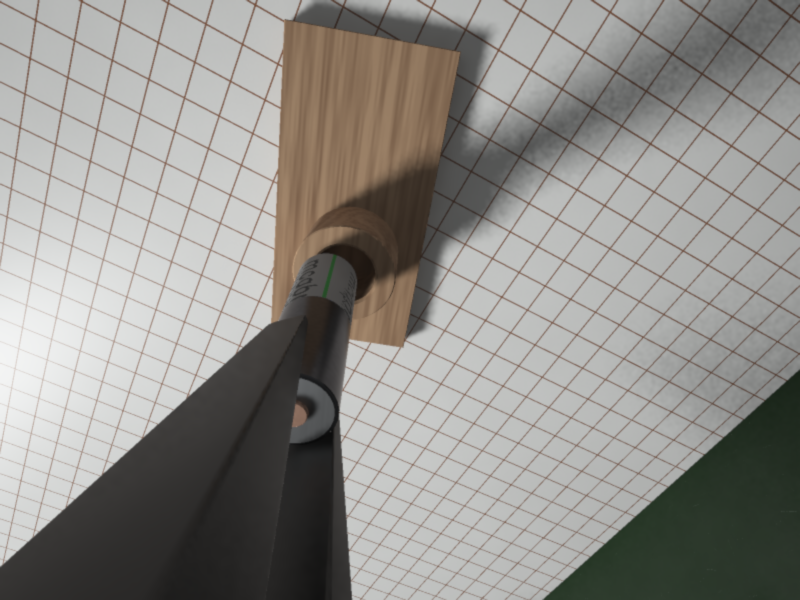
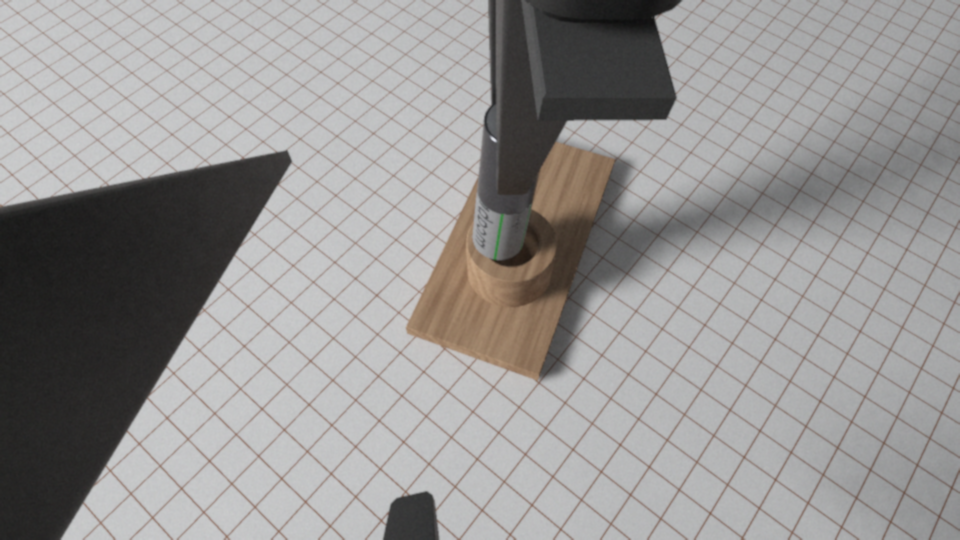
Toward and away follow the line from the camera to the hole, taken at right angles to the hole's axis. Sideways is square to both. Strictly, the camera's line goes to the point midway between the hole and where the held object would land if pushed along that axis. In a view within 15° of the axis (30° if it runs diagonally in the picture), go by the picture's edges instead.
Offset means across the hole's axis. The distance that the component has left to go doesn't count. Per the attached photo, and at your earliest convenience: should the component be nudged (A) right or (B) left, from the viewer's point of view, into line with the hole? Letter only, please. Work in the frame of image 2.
A

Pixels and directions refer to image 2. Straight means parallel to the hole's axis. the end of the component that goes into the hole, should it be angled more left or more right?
right

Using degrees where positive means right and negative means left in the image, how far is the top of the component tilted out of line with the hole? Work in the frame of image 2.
3°
